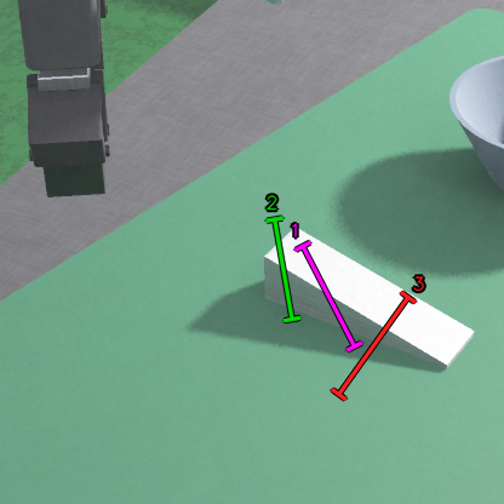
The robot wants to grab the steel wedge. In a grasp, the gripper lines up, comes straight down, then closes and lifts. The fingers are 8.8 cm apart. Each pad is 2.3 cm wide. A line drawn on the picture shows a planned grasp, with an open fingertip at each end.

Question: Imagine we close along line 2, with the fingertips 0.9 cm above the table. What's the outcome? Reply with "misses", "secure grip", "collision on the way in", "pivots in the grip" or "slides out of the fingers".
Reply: slides out of the fingers
